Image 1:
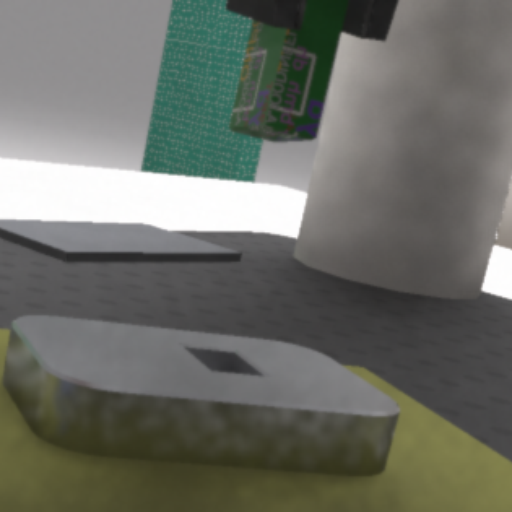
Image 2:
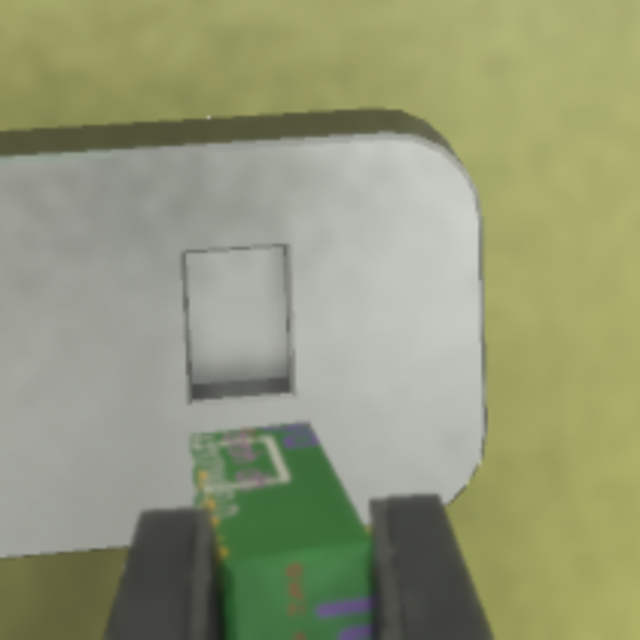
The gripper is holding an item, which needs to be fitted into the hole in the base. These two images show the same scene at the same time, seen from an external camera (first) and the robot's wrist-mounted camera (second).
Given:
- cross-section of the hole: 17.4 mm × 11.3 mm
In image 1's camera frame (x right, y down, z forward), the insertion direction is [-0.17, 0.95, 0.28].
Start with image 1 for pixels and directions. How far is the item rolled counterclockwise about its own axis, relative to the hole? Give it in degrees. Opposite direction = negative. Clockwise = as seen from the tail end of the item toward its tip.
0
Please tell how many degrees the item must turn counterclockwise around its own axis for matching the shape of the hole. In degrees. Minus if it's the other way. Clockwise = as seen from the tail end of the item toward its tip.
0
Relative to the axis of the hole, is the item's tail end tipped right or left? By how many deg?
right, 1°
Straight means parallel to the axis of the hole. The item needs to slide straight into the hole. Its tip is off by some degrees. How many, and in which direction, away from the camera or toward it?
10 degrees, toward the camera.
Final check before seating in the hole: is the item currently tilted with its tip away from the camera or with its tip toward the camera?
It is tilted with its tip 10° toward the camera.
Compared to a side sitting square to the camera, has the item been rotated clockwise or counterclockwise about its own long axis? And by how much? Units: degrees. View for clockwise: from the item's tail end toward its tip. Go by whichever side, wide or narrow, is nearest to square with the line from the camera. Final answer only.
counterclockwise, 24°
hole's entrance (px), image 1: (224, 359)
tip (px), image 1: (270, 135)
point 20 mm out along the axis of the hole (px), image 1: (246, 257)
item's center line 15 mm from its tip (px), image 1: (289, 52)
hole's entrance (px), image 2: (239, 325)
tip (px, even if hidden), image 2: (254, 521)
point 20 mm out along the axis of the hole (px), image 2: (247, 403)
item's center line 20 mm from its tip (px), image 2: (288, 624)
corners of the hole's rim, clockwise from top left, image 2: (185, 255), (286, 248), (292, 394), (192, 402)
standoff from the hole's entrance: 4.25 cm
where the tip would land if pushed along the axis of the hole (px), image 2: (236, 326)
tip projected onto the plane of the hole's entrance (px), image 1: (222, 359)
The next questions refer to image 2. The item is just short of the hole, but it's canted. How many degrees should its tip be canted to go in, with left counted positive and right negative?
-5°
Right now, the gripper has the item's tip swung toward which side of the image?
Left
